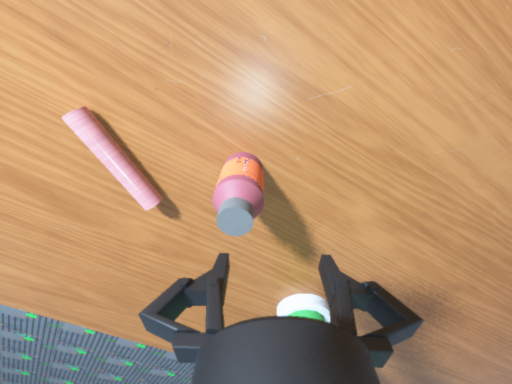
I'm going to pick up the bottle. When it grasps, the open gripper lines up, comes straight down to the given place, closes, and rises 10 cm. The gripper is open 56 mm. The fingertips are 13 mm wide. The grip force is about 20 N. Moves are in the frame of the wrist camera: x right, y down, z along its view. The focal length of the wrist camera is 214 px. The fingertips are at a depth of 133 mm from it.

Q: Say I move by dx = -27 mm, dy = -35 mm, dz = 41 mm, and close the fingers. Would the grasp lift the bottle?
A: Yes

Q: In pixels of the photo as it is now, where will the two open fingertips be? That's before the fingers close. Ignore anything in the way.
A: (202, 201) and (271, 202)

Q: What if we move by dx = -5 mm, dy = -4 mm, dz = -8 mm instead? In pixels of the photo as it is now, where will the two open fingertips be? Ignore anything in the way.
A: (218, 258) and (314, 259)

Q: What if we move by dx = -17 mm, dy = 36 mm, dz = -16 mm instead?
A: (193, 335) and (296, 337)
